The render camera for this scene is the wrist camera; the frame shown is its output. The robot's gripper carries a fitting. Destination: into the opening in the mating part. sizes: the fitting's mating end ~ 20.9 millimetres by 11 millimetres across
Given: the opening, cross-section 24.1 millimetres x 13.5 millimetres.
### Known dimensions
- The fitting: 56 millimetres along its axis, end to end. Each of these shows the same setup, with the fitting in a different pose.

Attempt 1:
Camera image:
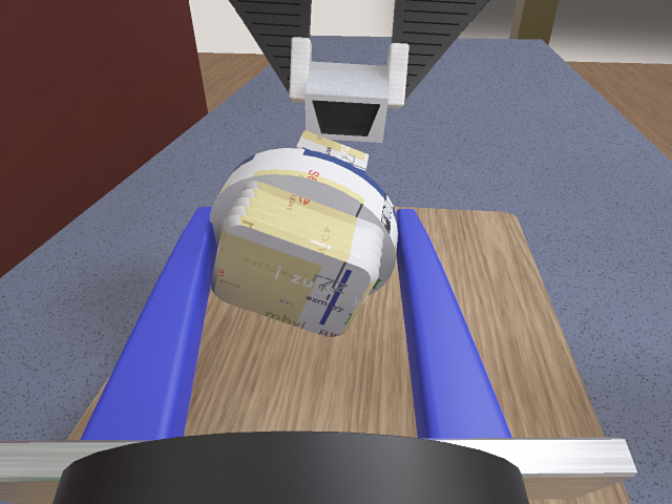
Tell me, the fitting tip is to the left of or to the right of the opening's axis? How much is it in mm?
Left, 3 mm

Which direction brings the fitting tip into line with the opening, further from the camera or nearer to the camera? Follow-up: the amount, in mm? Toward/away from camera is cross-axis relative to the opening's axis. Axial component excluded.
Further, 5 mm
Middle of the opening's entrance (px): (345, 119)
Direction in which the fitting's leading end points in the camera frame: [0.16, -0.66, 0.73]
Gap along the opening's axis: 29 mm

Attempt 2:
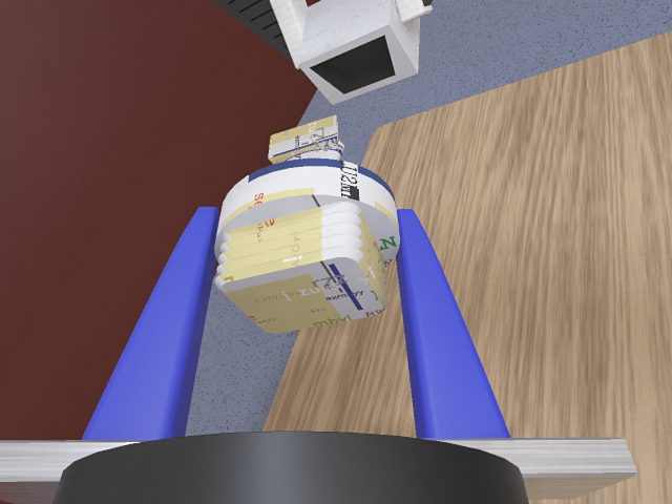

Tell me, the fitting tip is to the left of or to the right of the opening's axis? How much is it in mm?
Left, 11 mm

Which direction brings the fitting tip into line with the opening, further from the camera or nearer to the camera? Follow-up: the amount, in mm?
Nearer, 16 mm
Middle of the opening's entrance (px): (357, 69)
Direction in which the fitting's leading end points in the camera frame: [-0.01, -0.80, 0.60]
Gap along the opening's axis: 14 mm

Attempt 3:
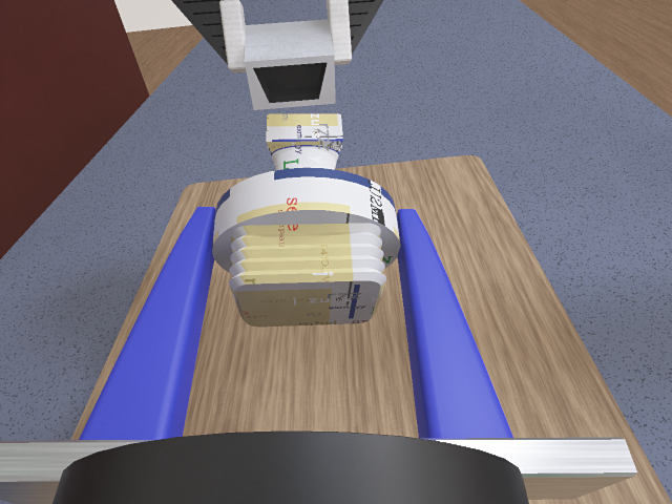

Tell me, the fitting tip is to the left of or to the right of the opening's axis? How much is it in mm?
Right, 3 mm

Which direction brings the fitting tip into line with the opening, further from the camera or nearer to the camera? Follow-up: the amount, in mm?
Further, 3 mm
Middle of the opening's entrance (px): (292, 83)
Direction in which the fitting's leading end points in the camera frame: [-0.05, -0.87, 0.49]
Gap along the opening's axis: 28 mm

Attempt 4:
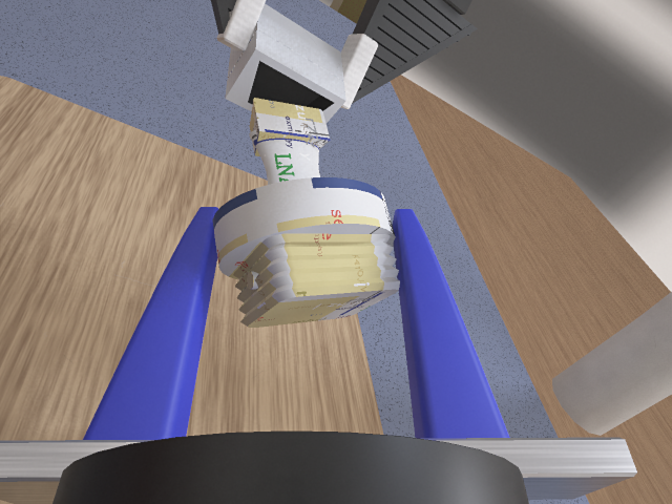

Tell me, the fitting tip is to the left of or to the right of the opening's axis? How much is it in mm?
Left, 1 mm

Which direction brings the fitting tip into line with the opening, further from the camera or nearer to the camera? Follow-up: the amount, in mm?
Nearer, 2 mm
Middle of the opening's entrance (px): (286, 99)
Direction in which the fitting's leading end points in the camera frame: [-0.22, -0.92, 0.31]
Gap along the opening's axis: 4 mm

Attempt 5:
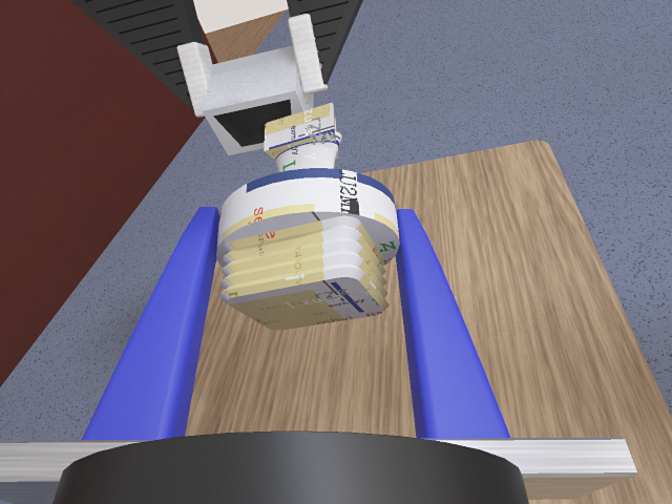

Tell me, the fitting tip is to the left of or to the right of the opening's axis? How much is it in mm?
Right, 14 mm

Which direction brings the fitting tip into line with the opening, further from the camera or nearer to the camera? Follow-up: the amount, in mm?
Further, 6 mm
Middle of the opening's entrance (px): (259, 125)
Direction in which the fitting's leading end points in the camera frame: [-0.04, -0.89, 0.46]
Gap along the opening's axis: 5 mm

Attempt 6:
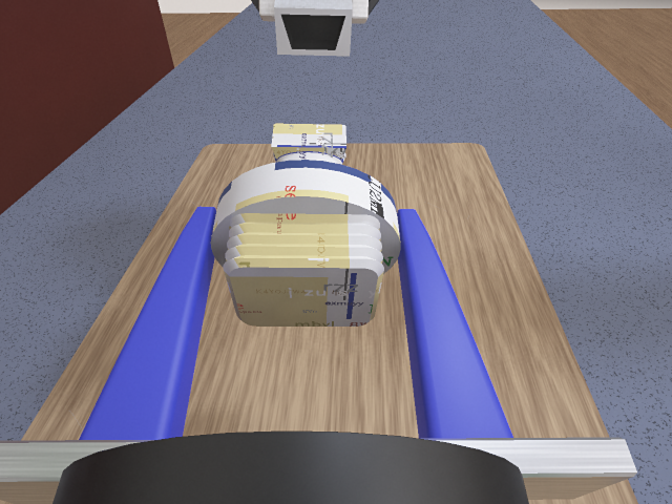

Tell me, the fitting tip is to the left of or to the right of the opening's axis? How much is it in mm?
0 mm

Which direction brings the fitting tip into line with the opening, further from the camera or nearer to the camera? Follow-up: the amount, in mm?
0 mm
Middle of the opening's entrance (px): (313, 32)
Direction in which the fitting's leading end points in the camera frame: [-0.01, -0.80, 0.60]
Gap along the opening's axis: 62 mm
